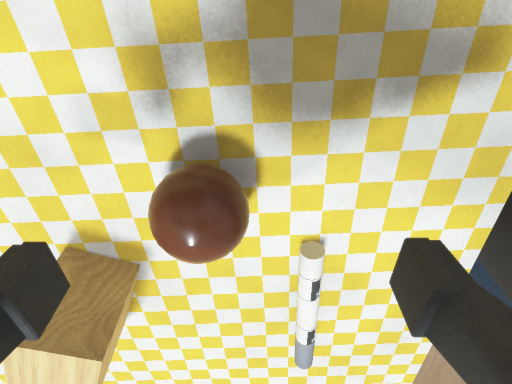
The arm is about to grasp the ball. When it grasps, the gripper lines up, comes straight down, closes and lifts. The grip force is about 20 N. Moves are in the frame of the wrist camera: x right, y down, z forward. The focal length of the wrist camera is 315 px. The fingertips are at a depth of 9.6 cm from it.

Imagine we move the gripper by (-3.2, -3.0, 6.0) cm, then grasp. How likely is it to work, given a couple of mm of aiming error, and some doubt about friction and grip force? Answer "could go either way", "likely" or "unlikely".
could go either way

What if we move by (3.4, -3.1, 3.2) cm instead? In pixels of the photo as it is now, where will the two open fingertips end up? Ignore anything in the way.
(191, 171) and (442, 168)

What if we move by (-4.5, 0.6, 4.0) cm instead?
(12, 258) and (248, 255)

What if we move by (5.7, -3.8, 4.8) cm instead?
(249, 157) and (473, 154)

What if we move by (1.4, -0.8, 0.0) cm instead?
(106, 239) and (442, 235)
